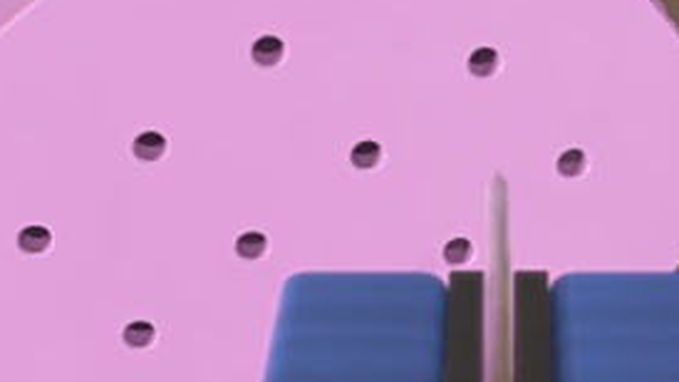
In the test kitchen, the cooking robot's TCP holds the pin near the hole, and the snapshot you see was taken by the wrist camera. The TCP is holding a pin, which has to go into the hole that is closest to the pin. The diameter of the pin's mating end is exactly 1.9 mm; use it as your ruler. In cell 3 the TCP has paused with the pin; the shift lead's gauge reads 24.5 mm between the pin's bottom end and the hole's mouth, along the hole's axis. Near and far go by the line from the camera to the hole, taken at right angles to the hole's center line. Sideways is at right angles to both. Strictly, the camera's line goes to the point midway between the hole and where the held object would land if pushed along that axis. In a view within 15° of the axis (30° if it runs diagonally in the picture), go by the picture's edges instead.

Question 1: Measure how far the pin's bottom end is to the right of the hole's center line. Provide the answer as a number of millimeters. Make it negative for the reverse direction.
-3
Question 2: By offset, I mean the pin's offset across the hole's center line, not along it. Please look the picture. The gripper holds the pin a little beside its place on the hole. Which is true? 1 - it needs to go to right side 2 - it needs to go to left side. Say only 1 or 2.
1
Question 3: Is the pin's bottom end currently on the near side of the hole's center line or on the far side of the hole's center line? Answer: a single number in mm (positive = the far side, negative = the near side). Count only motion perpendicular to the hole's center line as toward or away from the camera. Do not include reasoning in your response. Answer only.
-2
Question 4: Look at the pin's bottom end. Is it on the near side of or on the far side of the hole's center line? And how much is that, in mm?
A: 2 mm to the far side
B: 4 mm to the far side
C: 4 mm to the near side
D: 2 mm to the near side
D
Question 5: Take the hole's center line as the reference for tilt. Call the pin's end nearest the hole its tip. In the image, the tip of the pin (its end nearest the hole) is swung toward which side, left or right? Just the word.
right
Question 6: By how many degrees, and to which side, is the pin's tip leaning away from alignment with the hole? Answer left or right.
11 degrees, right
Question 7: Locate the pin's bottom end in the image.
(498, 171)
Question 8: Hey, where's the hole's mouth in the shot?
(485, 63)
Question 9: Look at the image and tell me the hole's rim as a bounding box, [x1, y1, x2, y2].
[469, 48, 501, 77]
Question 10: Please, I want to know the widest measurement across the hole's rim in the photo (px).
32 px
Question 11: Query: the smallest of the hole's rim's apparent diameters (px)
29 px
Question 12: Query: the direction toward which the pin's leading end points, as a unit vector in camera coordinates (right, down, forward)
[0.00, -0.50, 0.87]
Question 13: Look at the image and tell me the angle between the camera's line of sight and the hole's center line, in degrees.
25°
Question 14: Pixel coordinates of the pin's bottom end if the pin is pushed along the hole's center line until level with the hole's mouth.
(452, 56)
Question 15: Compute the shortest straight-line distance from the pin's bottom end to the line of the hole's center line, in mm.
3 mm
